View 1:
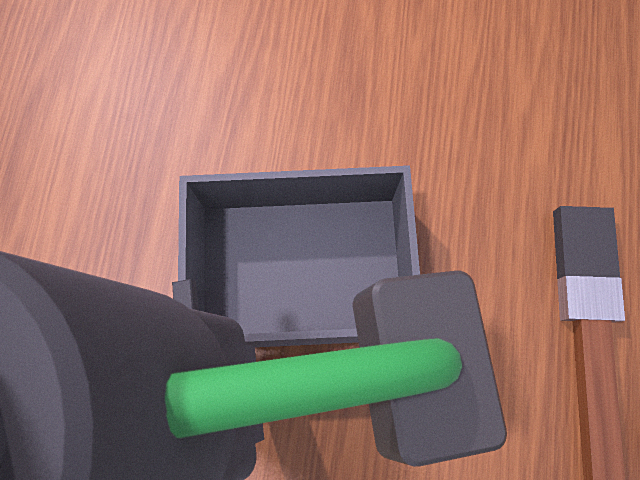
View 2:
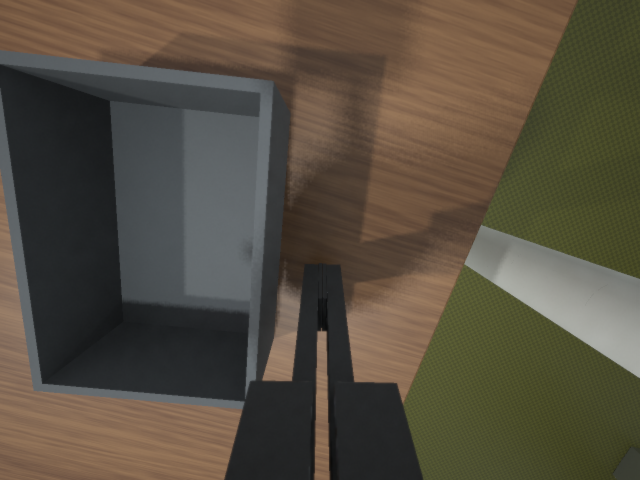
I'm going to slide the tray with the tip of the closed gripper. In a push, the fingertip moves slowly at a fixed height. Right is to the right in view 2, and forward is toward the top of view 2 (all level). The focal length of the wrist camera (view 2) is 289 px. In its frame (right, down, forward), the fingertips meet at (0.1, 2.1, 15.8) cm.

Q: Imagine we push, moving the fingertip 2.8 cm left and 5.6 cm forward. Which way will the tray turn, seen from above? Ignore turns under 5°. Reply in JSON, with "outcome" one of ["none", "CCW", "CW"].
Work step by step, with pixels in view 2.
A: The push goes from (322, 278) to (266, 173).
In view 2, it goes mostly up.
The center of mass is at (180, 236). Projected to the push's height, it's at (190, 231).
The push's line passes right of the center of mass.
Pushing up, right of the center of mass, turns it counterclockwise.
Answer: {"outcome": "CCW"}

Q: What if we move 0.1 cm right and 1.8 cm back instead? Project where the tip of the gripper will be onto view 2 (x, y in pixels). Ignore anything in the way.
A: (323, 308)

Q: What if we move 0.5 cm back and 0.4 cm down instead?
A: (322, 283)
